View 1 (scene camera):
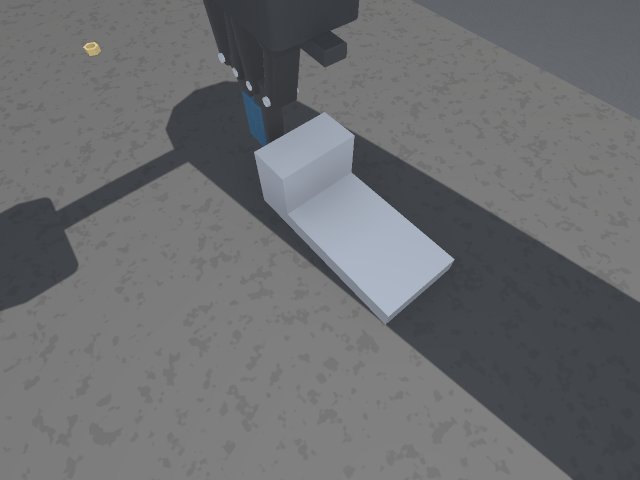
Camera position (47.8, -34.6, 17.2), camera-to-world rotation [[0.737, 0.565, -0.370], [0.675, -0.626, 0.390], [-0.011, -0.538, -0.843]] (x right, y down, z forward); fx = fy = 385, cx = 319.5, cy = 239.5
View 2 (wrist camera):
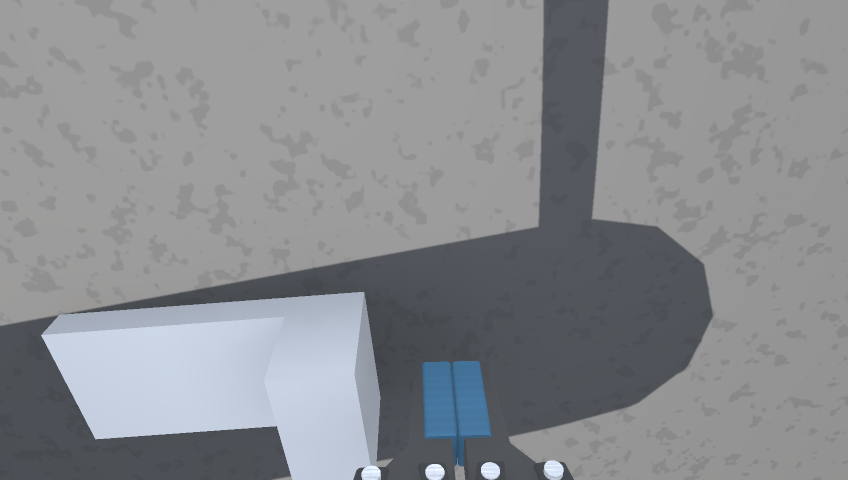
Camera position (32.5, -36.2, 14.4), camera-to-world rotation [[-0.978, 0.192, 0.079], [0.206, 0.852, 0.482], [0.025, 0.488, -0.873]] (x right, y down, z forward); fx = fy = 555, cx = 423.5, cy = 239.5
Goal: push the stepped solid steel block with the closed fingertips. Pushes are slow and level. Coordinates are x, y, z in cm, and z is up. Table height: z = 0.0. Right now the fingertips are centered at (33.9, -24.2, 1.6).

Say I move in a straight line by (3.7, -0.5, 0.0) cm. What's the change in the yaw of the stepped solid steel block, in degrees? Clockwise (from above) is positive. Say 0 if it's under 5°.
0

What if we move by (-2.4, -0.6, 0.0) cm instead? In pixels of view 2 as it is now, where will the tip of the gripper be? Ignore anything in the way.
(525, 347)

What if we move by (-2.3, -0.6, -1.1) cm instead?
(515, 325)
